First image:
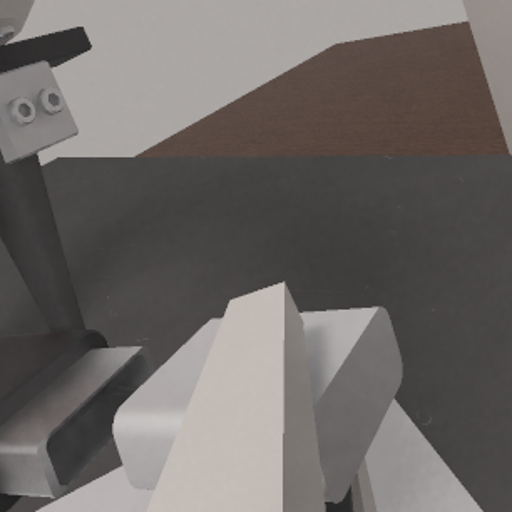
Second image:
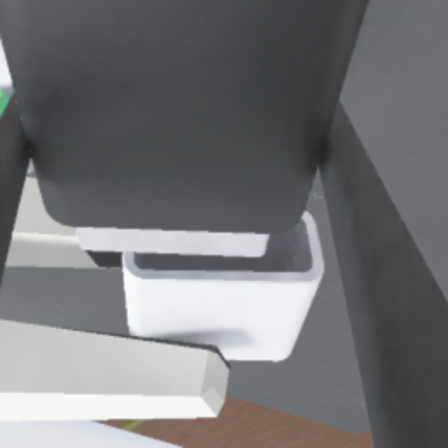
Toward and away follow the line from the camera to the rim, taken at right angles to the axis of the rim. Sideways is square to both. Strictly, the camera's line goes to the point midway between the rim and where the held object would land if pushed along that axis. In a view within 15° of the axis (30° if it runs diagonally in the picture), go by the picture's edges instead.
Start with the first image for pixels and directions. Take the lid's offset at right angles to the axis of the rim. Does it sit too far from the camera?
Yes.
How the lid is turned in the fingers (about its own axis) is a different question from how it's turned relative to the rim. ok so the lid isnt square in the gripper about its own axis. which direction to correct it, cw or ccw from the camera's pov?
ccw
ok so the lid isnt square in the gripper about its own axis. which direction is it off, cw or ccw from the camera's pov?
cw
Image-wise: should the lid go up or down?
Down
